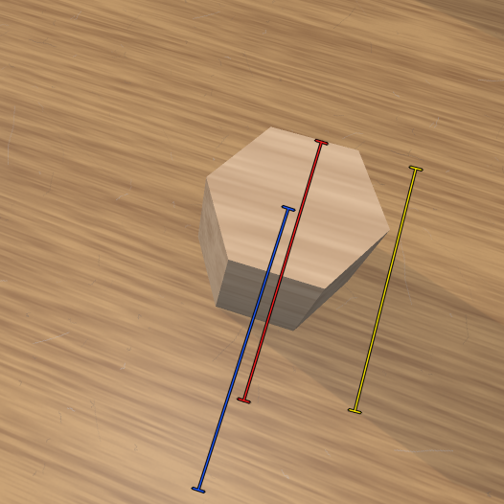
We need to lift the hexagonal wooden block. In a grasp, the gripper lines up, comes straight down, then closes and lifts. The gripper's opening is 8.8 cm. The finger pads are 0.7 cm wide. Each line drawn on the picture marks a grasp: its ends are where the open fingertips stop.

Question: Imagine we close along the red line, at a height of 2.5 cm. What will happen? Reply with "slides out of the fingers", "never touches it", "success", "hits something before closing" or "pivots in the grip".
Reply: success
